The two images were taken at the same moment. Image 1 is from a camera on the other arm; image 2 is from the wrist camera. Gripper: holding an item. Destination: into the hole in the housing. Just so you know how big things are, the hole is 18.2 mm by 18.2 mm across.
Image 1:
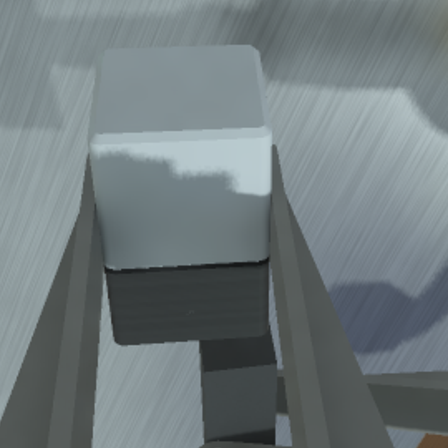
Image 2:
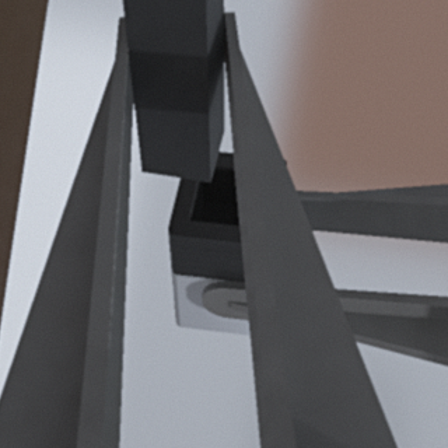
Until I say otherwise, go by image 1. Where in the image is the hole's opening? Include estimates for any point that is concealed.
(190, 285)
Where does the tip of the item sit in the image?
(236, 339)
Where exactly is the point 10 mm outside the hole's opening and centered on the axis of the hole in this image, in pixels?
(192, 321)
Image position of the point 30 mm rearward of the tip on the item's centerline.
(237, 424)
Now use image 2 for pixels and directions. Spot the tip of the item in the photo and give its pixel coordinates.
(184, 150)
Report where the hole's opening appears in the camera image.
(230, 194)
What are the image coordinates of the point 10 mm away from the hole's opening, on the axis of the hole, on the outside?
(230, 170)
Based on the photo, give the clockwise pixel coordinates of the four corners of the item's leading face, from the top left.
(160, 120), (225, 129), (210, 182), (141, 172)
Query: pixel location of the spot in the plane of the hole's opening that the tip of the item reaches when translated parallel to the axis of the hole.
(188, 220)
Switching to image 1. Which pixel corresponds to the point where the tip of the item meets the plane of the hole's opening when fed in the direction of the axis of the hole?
(235, 249)
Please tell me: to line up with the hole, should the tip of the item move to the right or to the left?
left
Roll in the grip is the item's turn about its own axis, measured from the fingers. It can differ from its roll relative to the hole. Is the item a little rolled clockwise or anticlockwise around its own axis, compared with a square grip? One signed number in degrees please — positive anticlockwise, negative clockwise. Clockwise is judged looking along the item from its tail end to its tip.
-15
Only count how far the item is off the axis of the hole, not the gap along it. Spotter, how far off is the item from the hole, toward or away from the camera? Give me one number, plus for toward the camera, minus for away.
-9.6 mm
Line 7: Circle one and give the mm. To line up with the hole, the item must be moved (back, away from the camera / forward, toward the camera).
Forward, toward the camera, 9.6 mm
